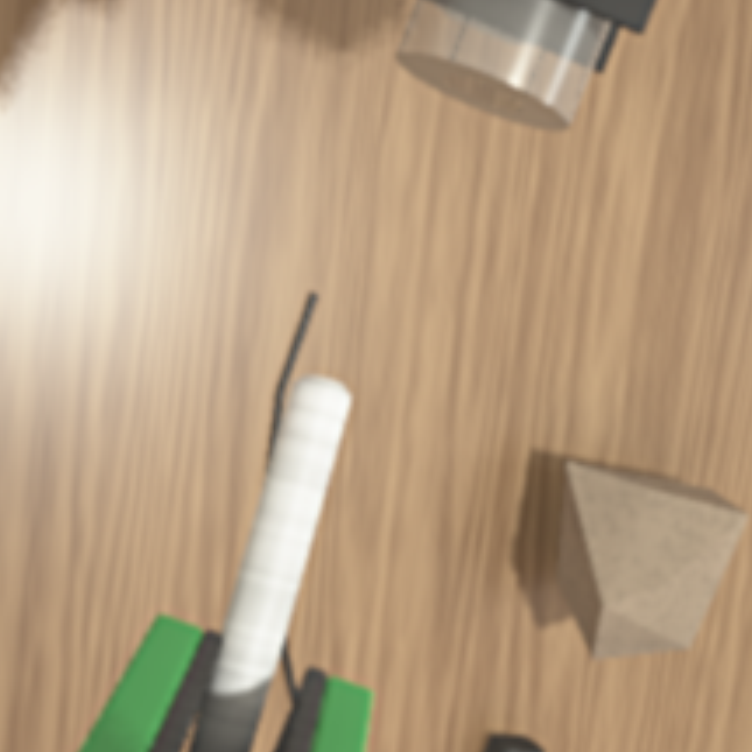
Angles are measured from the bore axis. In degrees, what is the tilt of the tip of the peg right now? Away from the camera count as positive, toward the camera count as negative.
+13°

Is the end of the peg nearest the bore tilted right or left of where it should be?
left

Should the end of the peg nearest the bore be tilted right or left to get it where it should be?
right

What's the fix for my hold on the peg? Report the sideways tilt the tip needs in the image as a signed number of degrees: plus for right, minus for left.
5°

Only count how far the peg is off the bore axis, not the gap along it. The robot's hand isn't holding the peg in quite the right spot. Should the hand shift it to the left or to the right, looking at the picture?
It should shift it to the right.
